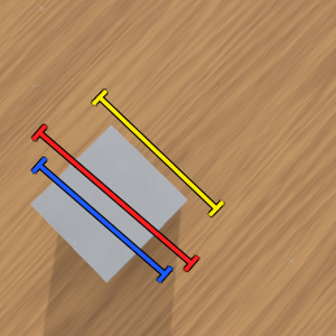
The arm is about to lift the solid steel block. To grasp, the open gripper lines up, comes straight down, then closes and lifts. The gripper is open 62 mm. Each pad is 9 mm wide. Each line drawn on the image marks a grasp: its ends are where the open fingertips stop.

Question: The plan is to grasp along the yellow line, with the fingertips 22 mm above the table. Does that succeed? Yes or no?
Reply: No
